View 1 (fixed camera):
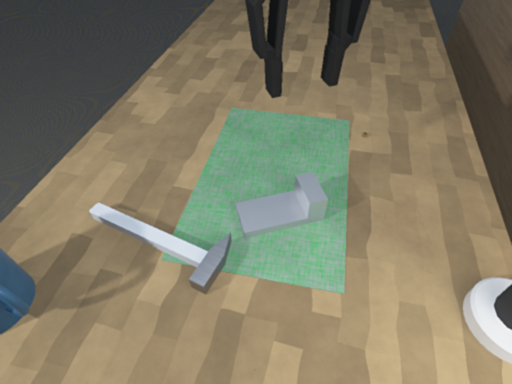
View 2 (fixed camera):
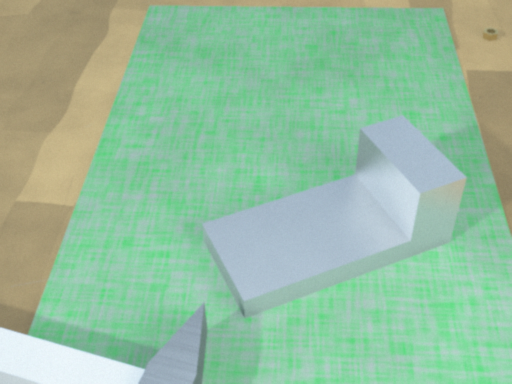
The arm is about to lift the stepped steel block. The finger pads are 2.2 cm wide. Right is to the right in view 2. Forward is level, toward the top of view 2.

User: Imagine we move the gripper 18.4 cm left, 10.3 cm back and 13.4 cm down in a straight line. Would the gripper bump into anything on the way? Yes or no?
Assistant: No
